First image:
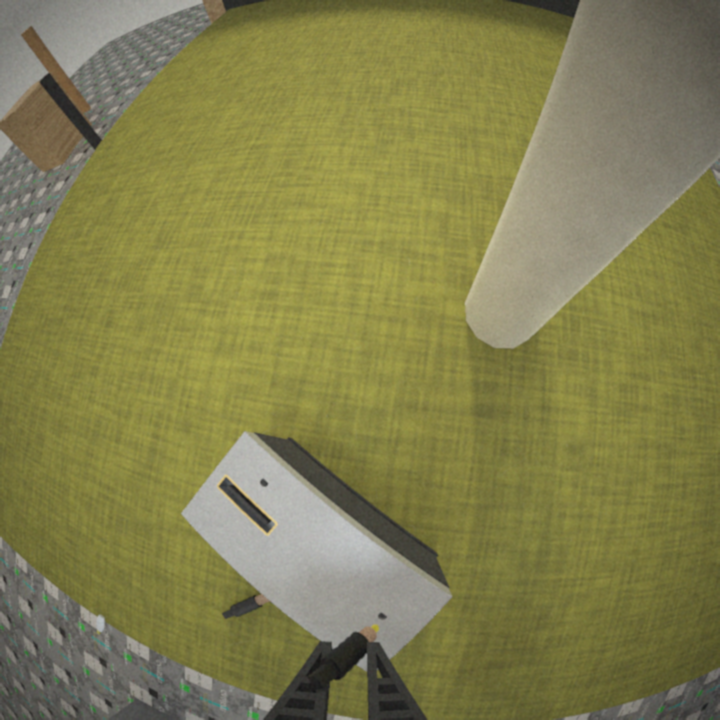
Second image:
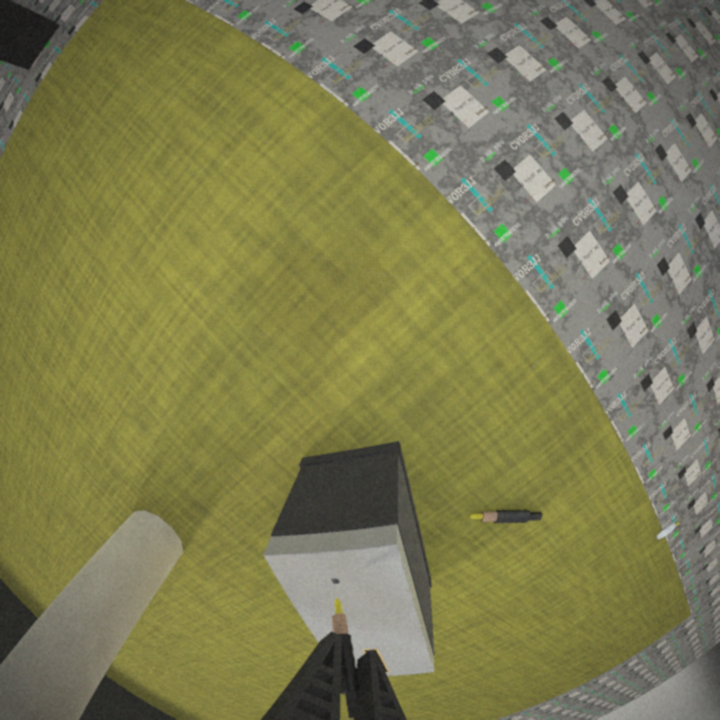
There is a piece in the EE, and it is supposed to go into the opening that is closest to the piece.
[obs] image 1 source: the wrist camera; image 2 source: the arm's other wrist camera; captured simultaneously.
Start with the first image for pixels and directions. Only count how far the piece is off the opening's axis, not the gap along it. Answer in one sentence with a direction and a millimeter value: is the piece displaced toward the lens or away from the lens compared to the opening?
It is displaced 1 mm away from the lens.
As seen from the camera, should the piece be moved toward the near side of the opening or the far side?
near
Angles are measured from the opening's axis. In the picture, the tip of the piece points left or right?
right
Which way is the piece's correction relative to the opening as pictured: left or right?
Right
